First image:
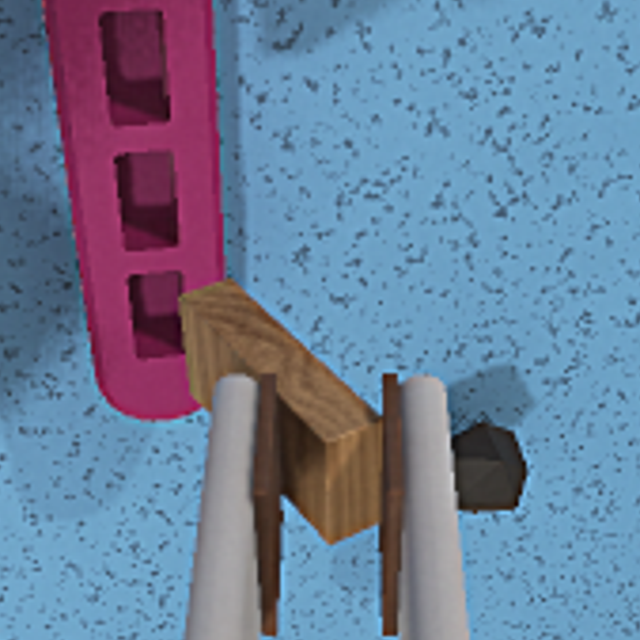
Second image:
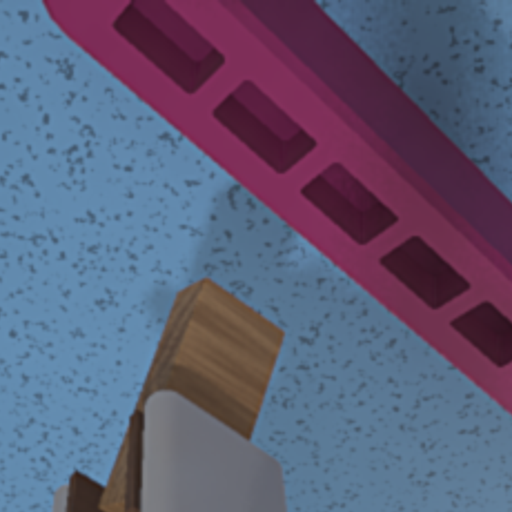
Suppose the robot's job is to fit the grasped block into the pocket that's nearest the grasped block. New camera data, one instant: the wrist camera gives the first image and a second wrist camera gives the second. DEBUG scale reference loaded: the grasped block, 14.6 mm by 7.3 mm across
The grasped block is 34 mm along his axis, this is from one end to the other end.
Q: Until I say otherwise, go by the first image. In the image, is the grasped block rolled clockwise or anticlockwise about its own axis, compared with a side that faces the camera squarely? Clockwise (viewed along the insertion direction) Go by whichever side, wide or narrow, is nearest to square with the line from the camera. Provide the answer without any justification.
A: Clockwise

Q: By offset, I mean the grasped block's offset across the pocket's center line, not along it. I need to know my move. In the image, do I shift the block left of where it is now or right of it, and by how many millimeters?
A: Left of it, 3 mm

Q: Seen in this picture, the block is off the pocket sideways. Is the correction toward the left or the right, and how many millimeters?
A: Toward the left, 3 mm

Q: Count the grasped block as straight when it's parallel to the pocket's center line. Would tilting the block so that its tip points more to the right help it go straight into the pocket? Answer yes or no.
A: yes

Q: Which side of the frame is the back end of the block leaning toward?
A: Right

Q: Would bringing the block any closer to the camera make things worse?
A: Yes

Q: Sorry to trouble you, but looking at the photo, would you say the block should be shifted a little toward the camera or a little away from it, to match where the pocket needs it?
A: away

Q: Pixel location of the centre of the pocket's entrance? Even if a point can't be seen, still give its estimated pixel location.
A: (148, 202)

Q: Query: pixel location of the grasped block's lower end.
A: (210, 337)

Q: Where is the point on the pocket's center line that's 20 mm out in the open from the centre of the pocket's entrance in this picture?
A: (166, 274)

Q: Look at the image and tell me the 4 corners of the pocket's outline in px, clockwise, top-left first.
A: (113, 154), (173, 149), (180, 246), (124, 252)

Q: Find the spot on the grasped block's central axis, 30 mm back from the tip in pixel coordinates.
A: (338, 466)

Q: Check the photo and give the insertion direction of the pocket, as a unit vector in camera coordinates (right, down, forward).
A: [-0.24, -0.66, 0.71]

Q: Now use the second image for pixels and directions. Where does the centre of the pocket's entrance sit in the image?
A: (264, 128)

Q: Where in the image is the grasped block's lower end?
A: (231, 311)

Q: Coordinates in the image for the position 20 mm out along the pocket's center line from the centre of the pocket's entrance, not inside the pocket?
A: (252, 210)

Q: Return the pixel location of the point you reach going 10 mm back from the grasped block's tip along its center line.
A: (210, 373)

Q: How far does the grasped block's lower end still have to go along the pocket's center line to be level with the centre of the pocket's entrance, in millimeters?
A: 38 mm

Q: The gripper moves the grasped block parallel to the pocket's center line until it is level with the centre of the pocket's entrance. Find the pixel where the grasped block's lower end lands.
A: (256, 147)

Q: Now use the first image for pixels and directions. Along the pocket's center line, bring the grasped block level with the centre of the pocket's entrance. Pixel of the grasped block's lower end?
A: (169, 191)
